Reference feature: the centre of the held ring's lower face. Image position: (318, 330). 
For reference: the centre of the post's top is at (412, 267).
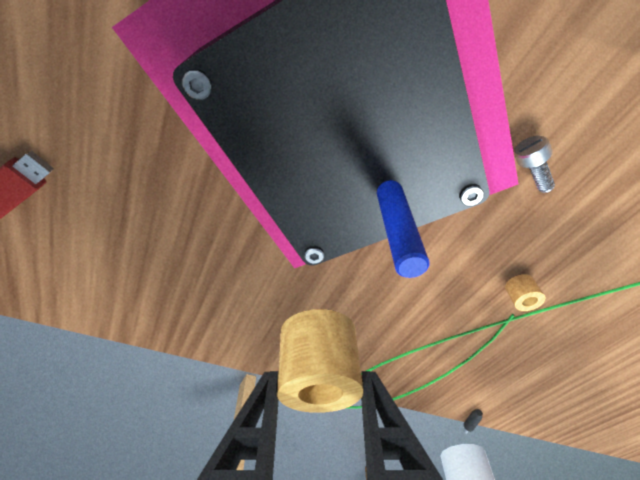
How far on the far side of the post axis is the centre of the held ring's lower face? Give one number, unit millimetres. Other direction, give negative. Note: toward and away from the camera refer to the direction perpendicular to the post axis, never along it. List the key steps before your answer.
Leading end at (318, 330), post at (412, 267)
Gap along the axis ≈ 6.3 mm
Pushed straight on, it lands at (318, 311)
Its miss has a component of 31.2 px away from the camera
Scale that way ≈ 2.74 px/mm
Offset = 31.2 / 2.74 = 11.4 mm
Answer: 11.4
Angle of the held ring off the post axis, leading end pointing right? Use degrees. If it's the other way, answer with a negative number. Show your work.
Leading end at (318, 330)
10 mm back along its center line: (319, 369)
If it were straight, that would be at (318, 367)
The difference has a component of 0.7 px right
At about 4.38 px/mm, that's 0.7 / 4.38 = 0.2 mm
Its back end leans asin(0.2 / 10) = 1° that way, so its leading end points left
Answer: -1
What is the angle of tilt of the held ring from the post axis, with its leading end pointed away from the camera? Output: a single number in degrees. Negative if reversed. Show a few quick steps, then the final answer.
If it were straight, the held ring would be seen about 54° from end-on
It's seen about 57° from end-on
Its back end leans 57 - 54 = 3° away from the camera, so its leading end points towards the camera
Answer: -3
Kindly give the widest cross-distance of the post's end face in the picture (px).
29 px
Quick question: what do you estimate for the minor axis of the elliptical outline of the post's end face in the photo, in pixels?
20 px
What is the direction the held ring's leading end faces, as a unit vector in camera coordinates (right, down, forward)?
[-0.03, -0.67, 0.74]
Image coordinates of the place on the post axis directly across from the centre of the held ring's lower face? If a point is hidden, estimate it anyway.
(419, 287)
